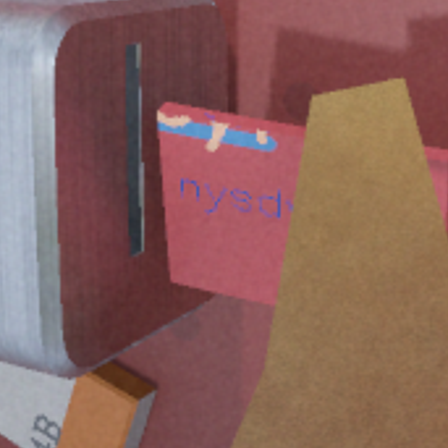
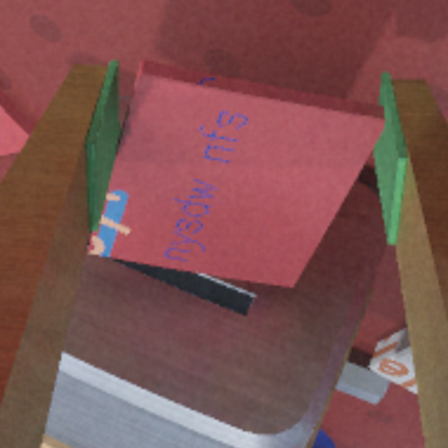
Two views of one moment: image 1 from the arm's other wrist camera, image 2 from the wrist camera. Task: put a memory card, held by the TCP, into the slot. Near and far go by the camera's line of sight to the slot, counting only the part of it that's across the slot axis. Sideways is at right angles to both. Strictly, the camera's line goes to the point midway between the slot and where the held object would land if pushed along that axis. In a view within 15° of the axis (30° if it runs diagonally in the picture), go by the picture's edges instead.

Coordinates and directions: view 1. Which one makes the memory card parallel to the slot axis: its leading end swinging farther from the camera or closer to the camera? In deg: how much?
8° farther

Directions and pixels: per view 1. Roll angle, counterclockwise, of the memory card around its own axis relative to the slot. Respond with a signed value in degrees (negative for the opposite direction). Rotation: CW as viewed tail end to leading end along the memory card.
20

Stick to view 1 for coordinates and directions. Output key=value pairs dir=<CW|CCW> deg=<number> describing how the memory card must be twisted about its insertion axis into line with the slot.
dir=CW deg=20

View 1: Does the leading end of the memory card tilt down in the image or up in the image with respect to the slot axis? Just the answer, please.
Up

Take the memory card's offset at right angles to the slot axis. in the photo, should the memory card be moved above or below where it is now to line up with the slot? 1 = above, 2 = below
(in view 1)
1

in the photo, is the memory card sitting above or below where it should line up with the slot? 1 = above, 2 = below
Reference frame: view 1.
2

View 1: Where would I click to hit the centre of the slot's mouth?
(134, 151)

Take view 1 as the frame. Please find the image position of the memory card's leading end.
(166, 195)

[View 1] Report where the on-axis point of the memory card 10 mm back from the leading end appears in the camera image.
(249, 213)

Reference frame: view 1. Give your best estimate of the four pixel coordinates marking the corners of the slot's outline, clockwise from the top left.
(126, 46), (139, 44), (143, 251), (130, 256)

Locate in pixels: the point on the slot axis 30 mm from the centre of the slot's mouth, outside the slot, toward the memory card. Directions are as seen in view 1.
(382, 176)

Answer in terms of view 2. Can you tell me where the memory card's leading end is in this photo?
(191, 265)

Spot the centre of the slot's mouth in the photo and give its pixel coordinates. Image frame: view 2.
(153, 265)

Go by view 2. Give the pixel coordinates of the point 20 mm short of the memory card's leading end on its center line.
(234, 166)

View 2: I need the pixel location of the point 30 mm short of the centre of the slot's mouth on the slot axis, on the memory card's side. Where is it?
(165, 123)

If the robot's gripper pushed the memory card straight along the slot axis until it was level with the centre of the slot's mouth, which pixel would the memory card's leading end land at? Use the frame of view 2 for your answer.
(189, 281)

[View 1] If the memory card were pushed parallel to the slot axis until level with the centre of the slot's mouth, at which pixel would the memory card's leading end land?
(134, 191)

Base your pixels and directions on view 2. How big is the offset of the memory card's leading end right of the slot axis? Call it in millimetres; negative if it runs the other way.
4.4

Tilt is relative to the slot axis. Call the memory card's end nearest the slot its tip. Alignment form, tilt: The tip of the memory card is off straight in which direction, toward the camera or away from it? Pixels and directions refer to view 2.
The tip is off straight by 4° toward the camera.
